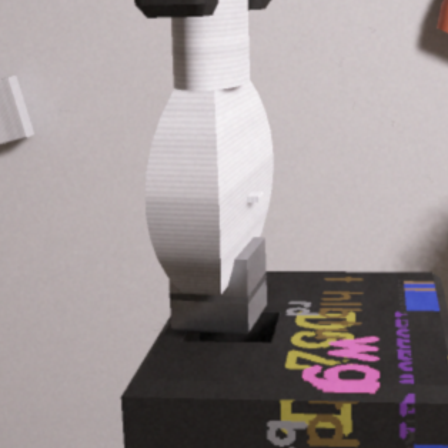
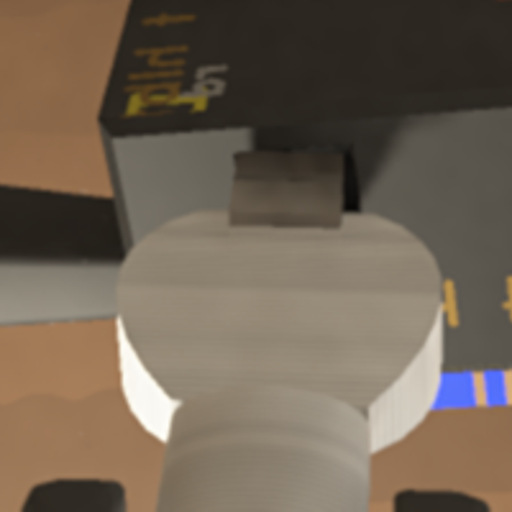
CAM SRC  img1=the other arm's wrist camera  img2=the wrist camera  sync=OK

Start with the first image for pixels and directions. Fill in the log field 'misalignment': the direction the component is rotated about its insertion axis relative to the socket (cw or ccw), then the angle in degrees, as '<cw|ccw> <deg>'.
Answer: cw 6
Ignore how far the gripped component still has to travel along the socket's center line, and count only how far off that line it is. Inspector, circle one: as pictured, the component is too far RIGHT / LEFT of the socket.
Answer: Left
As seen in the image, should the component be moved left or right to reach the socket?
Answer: Right
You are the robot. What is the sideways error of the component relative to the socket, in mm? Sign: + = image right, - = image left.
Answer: -1.4 mm
